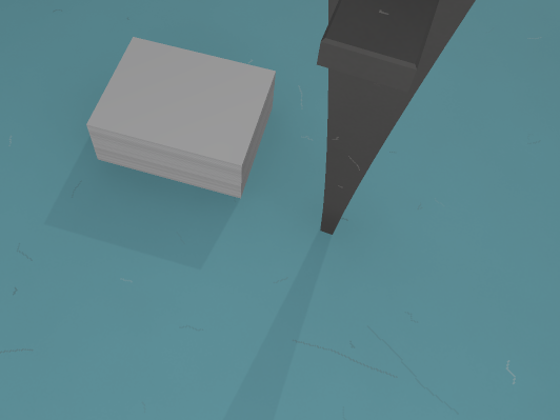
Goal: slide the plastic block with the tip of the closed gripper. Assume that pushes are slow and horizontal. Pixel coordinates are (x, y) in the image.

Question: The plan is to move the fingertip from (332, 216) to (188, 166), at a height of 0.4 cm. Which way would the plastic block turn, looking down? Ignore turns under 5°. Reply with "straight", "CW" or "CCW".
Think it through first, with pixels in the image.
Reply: In the image, it goes mostly left.
The center of mass is at (185, 115). Projected to the push's height, it's at (186, 126).
The push's line passes below the center of mass.
Pushing left, below the center of mass, turns it clockwise.
Answer: CW
